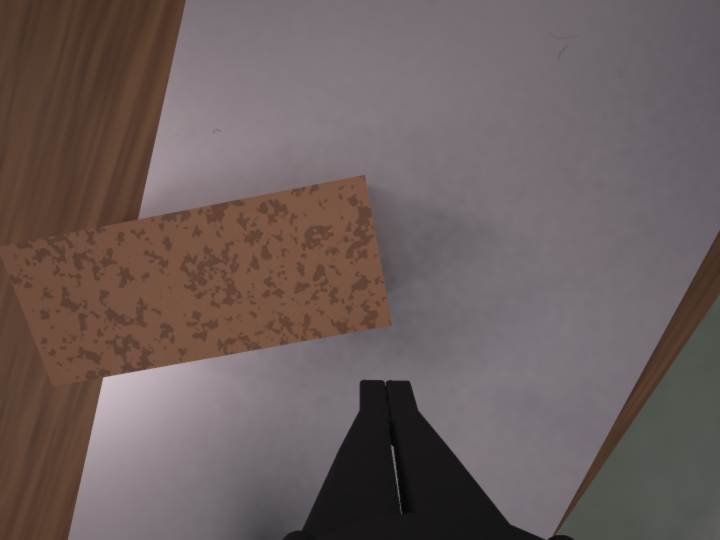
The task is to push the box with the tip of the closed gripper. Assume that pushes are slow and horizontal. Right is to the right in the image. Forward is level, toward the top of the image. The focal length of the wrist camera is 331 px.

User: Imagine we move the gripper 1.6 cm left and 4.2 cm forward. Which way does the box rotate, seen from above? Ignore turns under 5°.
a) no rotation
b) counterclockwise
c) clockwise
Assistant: b

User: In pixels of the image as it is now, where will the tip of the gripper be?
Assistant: [339, 274]

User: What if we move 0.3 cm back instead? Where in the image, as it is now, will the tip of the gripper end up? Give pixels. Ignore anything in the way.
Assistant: [384, 399]

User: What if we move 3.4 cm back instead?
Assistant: [383, 473]

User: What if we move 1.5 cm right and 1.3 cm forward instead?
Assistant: [427, 356]

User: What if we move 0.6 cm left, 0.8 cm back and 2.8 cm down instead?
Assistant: [367, 373]

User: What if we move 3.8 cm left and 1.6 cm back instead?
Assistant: [281, 431]
